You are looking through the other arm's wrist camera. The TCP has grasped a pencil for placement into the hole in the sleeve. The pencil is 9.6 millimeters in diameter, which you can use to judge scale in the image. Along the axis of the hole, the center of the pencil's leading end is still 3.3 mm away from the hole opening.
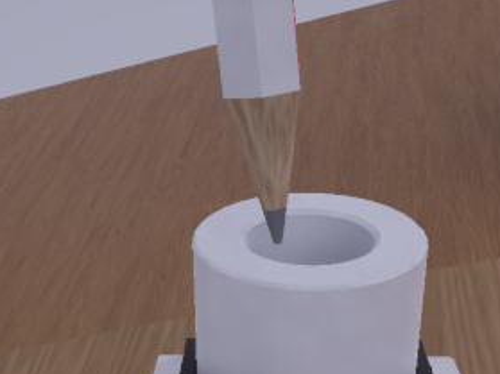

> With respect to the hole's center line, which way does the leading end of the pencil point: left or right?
right
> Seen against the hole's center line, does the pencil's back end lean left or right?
left
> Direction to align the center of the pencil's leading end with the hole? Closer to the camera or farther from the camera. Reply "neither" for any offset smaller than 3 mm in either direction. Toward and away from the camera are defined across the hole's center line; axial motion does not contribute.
farther
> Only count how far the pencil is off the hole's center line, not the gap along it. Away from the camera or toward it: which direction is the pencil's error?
Toward the camera.
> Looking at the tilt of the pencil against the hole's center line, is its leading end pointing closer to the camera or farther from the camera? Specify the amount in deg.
closer, 8 degrees
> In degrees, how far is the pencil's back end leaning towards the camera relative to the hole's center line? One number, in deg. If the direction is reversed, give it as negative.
-8
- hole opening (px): (309, 235)
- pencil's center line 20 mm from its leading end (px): (259, 63)
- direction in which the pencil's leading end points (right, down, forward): [0.12, 0.90, 0.41]
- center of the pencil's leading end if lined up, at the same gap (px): (310, 210)
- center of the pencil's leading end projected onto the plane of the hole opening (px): (277, 269)
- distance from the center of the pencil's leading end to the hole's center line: 11 mm
